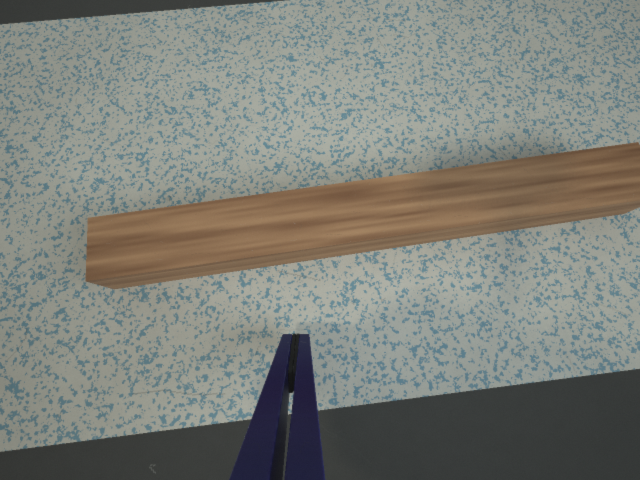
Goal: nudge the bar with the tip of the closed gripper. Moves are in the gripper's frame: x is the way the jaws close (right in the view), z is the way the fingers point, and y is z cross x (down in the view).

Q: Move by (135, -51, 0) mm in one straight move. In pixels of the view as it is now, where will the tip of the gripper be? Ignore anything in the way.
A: (603, 234)

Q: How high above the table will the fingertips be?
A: 37 mm

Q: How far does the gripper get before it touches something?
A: All the way

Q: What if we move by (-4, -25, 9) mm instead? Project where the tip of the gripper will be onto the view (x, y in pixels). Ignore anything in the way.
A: (288, 285)

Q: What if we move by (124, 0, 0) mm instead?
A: (558, 338)

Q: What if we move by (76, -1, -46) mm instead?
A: (508, 409)

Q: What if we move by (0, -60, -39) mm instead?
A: (284, 243)
